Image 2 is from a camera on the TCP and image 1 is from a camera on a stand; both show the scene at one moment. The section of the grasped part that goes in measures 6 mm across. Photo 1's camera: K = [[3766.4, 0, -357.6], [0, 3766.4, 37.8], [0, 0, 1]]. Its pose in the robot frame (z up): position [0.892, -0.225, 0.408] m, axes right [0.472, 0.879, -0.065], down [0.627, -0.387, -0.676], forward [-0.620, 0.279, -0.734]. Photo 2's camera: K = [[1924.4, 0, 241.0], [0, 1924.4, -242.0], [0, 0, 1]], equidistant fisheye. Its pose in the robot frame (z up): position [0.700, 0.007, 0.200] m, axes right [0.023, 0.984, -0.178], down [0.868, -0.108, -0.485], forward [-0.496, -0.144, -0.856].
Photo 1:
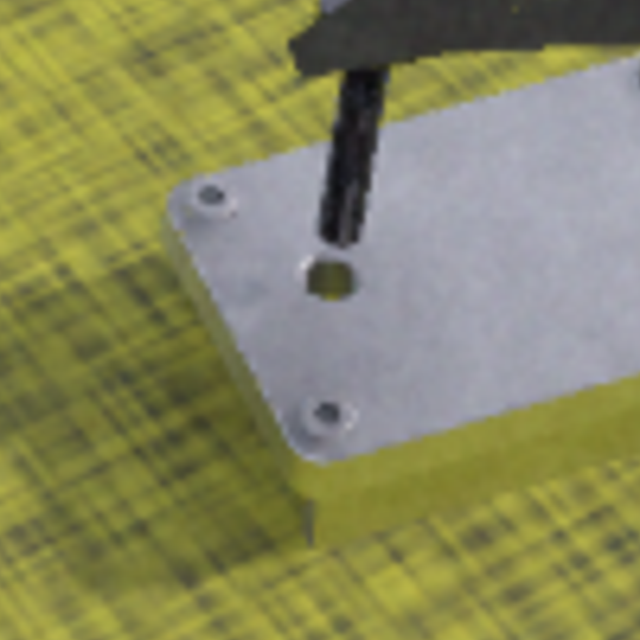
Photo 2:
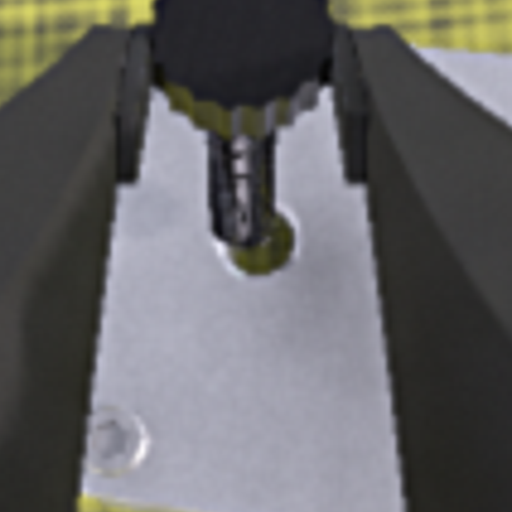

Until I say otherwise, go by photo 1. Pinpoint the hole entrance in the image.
(330, 275)

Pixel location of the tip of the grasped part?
(338, 235)

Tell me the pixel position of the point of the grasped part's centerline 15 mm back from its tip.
(354, 141)

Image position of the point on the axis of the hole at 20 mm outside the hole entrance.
(341, 175)

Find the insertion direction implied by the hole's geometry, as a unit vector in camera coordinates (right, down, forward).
[0.06, 0.68, 0.73]

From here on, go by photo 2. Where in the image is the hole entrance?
(258, 239)

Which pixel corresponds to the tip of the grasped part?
(241, 222)

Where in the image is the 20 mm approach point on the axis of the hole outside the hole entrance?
(219, 180)

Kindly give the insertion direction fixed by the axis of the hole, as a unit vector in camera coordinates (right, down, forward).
[0.18, 0.48, 0.86]

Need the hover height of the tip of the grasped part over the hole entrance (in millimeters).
9

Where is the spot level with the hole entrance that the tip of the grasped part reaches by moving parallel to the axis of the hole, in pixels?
(258, 247)

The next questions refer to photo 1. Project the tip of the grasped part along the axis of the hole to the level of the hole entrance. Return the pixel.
(333, 279)

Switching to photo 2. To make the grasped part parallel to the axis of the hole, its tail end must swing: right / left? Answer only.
Left

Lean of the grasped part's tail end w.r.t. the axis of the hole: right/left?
Right

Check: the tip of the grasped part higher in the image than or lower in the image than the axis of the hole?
Lower

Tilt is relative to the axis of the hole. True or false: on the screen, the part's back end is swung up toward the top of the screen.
True
